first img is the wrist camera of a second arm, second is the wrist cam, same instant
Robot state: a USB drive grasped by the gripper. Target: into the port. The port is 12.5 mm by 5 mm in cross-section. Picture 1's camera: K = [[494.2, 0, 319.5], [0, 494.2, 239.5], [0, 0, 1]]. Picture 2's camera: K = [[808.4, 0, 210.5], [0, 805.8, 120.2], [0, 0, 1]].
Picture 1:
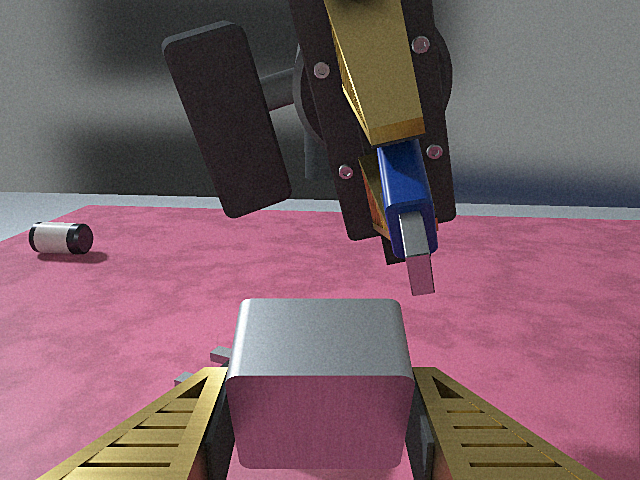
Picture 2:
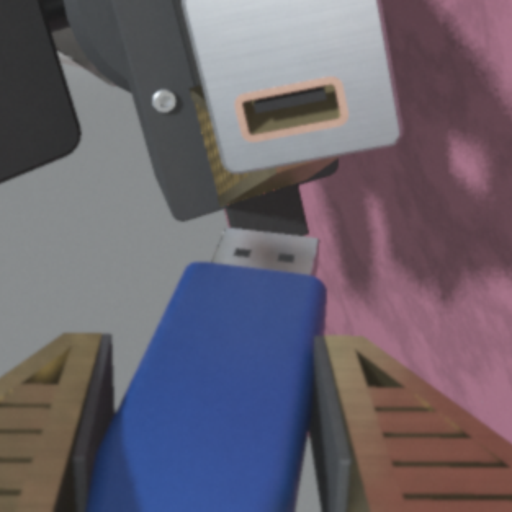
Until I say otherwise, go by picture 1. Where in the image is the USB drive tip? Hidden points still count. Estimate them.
(420, 276)
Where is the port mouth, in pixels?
(350, 340)
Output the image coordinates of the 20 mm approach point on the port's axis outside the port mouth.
(345, 268)
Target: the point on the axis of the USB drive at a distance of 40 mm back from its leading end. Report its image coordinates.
(398, 153)
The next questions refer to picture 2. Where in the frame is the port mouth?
(291, 109)
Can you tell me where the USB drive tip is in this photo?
(271, 247)
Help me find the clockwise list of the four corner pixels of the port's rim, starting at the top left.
(241, 101), (334, 83), (341, 118), (249, 135)
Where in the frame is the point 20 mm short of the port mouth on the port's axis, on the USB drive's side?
(291, 169)
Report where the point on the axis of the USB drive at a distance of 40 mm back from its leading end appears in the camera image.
(193, 496)
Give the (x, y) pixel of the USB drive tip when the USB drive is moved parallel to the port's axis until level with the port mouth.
(273, 207)
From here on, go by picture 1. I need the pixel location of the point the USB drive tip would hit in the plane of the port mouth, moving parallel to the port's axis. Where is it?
(431, 319)
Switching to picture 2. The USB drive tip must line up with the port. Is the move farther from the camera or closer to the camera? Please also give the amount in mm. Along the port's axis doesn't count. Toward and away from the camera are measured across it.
closer, 14.6 mm
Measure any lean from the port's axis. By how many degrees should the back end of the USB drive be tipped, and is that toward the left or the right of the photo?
8°, toward the right.
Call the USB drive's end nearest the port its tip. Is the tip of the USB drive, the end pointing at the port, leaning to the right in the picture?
Yes
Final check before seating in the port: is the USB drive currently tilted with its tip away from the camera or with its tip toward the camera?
It is tilted with its tip 2° toward the camera.
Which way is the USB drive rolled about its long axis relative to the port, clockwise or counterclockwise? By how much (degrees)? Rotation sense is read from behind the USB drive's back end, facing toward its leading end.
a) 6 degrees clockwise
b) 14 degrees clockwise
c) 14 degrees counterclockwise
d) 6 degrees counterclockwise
b
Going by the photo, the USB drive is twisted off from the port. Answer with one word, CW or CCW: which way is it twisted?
CW
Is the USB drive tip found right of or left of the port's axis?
left
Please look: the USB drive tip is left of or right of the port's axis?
left
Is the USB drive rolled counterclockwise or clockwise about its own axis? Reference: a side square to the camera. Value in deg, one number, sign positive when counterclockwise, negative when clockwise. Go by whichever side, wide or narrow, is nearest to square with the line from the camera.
13
